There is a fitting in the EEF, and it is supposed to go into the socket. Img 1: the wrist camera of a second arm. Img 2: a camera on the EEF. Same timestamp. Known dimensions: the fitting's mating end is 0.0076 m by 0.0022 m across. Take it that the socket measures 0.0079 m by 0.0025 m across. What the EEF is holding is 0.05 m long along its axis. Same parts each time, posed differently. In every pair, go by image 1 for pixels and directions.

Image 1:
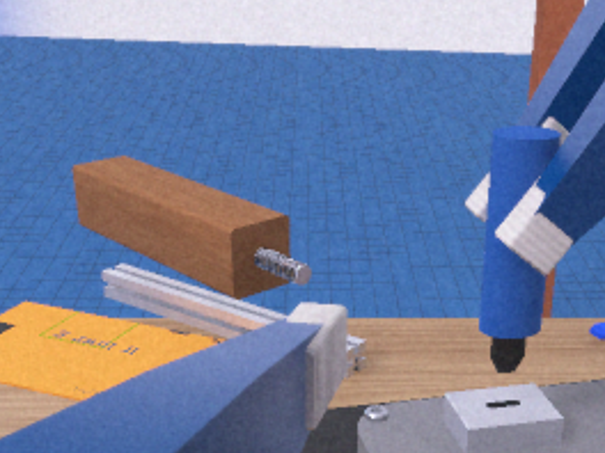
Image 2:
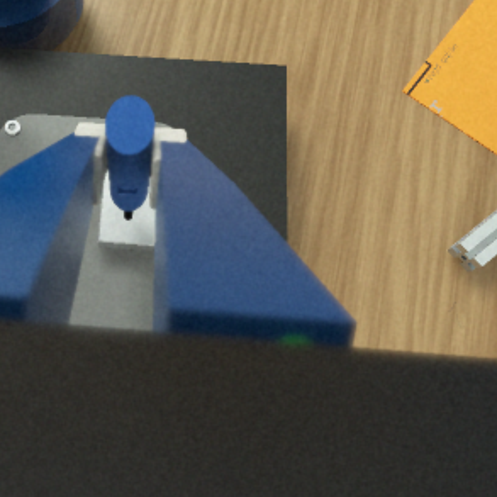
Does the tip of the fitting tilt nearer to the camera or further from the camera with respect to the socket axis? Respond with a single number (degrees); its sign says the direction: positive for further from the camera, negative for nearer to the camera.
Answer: 0
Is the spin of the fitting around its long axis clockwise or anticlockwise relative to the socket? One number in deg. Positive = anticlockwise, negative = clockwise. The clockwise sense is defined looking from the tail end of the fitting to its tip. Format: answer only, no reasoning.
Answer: 0
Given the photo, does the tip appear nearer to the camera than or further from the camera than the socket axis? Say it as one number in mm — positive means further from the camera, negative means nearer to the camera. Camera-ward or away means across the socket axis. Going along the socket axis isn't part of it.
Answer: 0.0
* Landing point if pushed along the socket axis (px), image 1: (503,404)
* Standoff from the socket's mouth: 7.9 mm

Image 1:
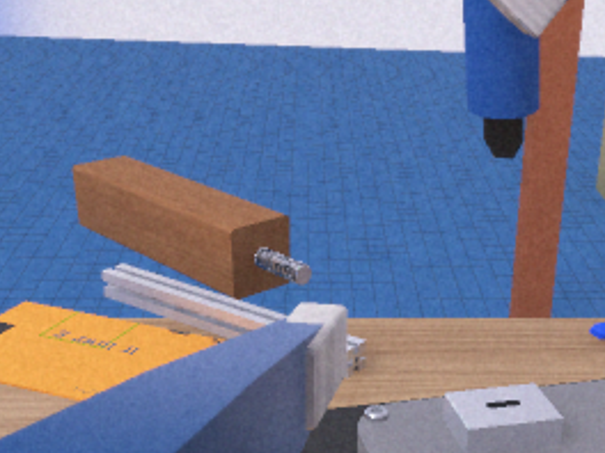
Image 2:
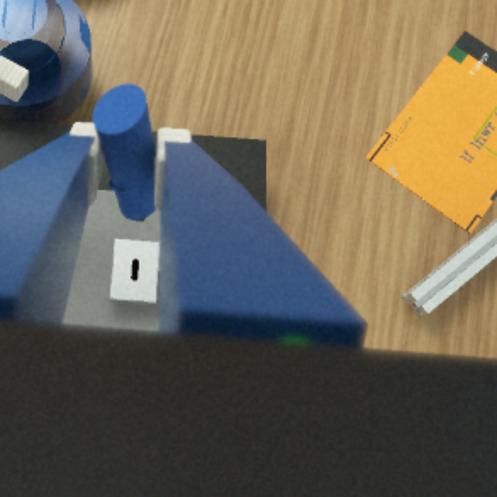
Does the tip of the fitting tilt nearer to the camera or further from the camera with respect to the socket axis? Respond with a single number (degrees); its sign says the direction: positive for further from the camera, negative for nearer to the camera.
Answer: 13
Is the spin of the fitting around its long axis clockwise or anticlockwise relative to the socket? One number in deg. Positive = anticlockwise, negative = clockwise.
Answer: -29
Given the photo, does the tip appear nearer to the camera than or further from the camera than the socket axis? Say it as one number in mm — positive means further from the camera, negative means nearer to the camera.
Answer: -1.3
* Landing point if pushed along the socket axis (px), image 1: (484,405)
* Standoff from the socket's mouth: 53.8 mm

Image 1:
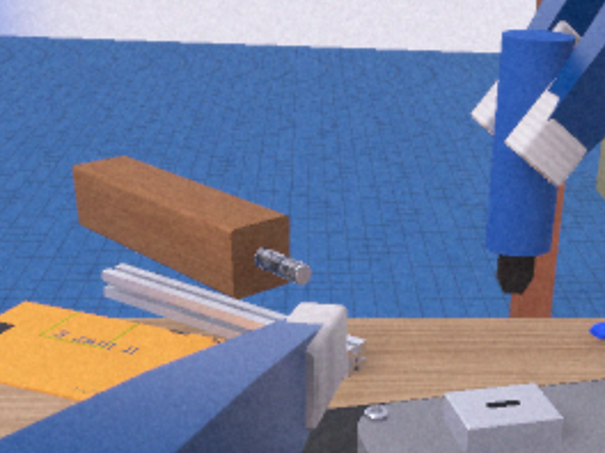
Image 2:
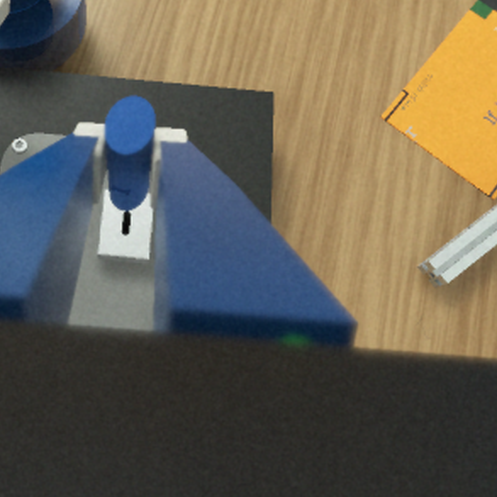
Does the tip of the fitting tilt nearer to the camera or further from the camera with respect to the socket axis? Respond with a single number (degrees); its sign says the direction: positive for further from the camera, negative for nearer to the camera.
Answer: 2
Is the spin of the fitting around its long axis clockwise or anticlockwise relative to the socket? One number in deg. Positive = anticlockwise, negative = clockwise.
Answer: -13
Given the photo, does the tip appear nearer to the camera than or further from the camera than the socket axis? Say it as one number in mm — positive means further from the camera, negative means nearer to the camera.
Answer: 0.0
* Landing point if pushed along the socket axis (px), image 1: (503,404)
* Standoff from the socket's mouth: 25.7 mm

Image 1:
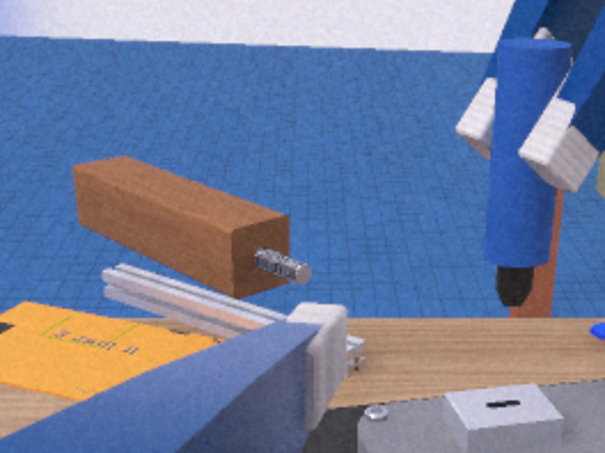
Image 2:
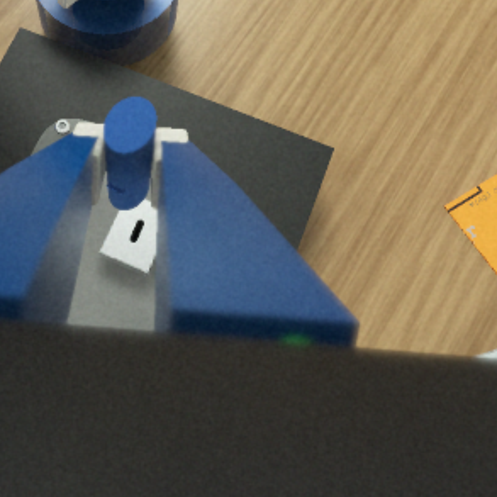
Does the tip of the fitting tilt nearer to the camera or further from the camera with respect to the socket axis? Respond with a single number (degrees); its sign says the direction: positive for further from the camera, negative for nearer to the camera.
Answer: 0
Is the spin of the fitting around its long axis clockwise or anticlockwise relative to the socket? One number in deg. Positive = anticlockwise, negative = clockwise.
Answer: -4
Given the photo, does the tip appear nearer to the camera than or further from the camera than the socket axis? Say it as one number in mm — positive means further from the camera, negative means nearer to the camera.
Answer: -3.7
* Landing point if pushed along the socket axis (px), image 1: (503,412)
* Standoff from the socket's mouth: 24.7 mm

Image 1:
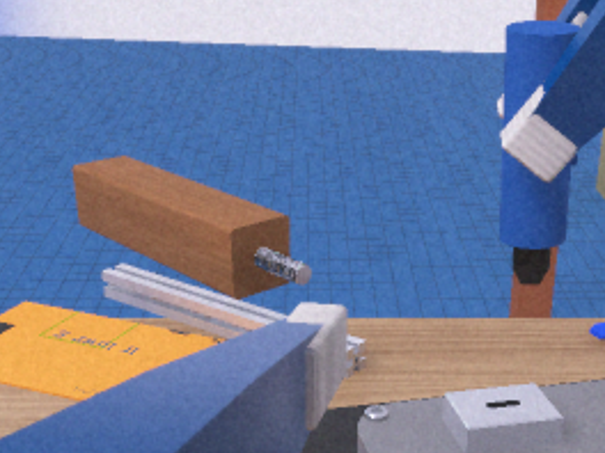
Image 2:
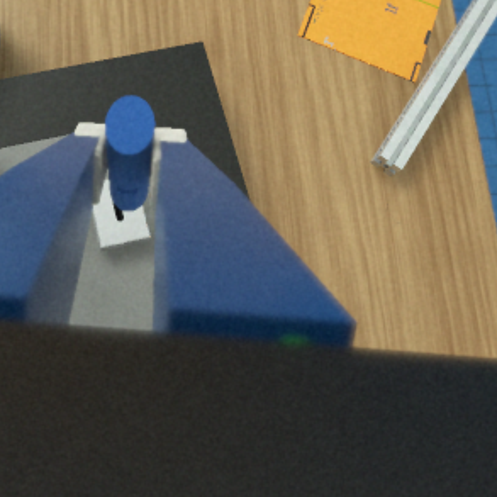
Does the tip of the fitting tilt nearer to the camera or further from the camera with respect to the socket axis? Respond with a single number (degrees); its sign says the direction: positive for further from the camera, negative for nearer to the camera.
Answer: 5
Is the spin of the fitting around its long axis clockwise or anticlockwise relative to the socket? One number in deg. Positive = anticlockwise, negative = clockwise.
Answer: -18
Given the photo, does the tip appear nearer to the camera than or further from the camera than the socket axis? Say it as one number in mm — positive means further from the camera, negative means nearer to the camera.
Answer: 1.6
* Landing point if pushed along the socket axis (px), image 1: (518,402)
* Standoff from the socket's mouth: 27.6 mm

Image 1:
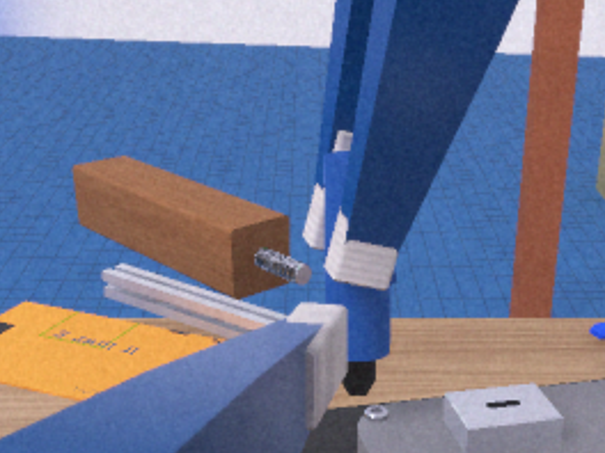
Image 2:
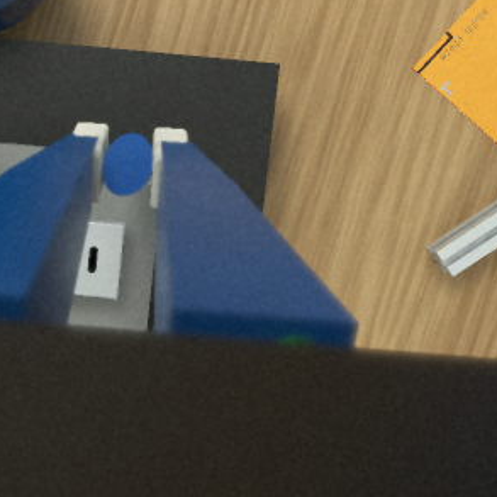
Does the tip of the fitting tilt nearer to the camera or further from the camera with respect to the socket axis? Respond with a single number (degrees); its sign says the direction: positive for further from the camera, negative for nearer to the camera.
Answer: -1
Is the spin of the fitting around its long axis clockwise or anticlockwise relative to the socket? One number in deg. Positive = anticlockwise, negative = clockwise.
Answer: -15
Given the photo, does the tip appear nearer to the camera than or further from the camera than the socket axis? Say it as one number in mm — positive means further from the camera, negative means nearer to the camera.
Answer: -2.1
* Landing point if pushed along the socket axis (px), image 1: (357,401)
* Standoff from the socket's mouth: 1.8 mm
